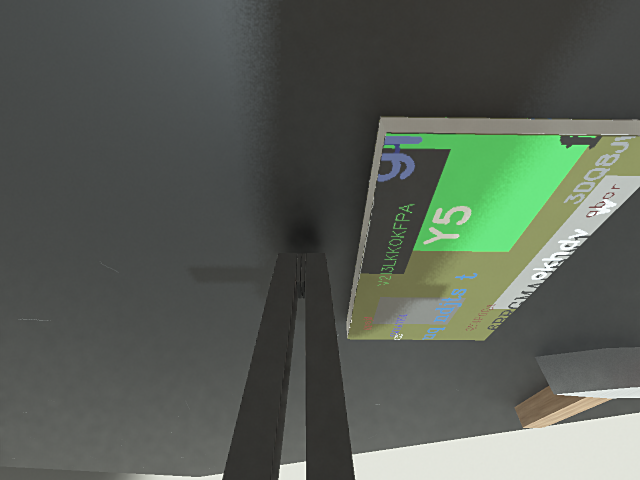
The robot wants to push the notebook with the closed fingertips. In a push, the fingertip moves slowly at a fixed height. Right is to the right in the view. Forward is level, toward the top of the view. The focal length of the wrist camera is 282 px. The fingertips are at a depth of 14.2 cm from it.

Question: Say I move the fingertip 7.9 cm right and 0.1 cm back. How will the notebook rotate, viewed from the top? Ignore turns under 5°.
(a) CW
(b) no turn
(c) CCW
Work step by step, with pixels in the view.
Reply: The push goes from (302, 262) to (459, 264).
In the view, it goes mostly right.
The center of mass is at (450, 266).
The push's line passes through the center of mass.
Pushing right, through the center of mass, slides it with almost no turn.
Answer: b
